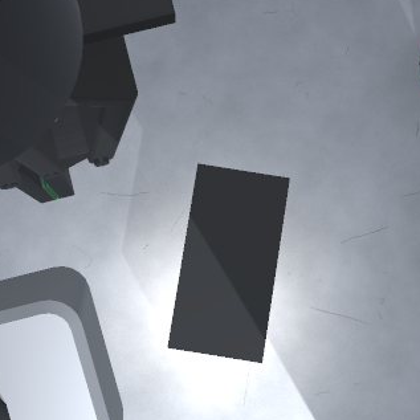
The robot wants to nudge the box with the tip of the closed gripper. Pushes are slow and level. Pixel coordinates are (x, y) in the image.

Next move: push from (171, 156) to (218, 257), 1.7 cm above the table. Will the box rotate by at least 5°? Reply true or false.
true
